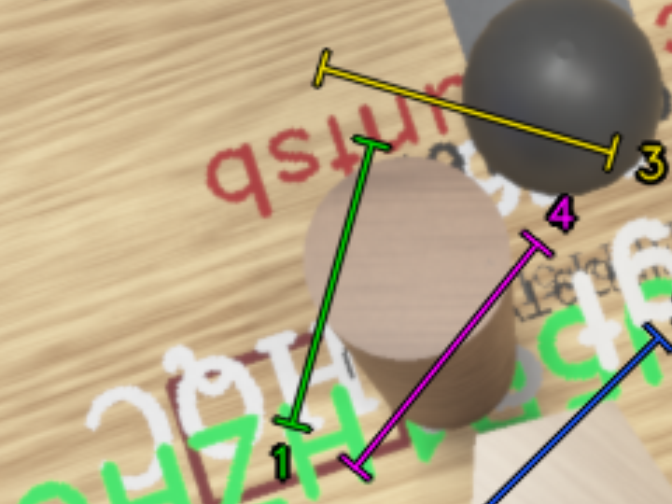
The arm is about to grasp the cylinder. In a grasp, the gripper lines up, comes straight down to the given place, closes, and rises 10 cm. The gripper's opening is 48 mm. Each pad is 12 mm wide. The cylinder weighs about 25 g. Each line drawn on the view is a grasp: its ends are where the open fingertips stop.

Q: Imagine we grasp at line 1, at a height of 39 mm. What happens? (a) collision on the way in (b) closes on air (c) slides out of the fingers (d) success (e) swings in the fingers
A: c
